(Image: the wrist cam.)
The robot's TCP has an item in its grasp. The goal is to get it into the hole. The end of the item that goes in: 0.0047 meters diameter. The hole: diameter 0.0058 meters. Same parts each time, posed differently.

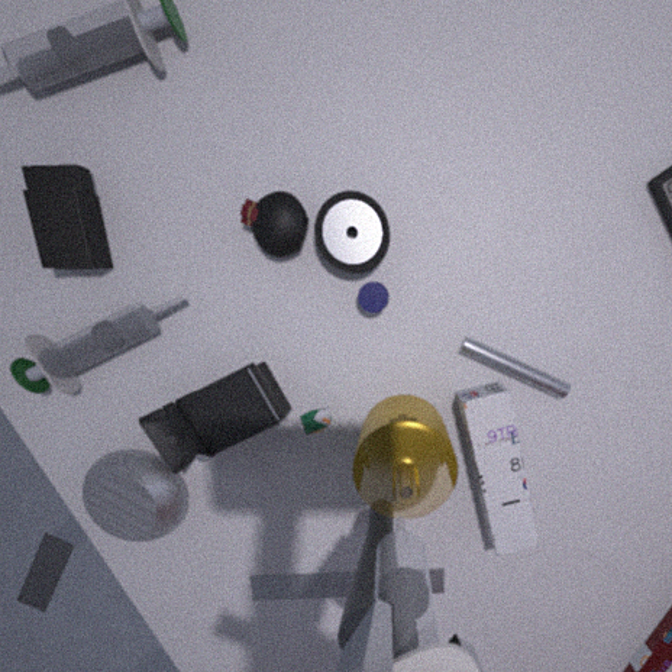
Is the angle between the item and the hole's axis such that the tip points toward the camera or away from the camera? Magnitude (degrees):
0°

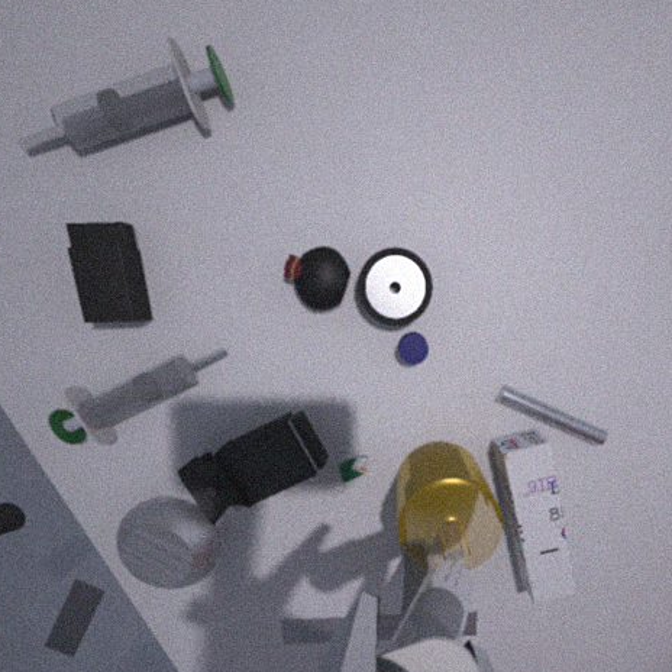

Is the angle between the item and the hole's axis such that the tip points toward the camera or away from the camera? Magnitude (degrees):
away, 15°
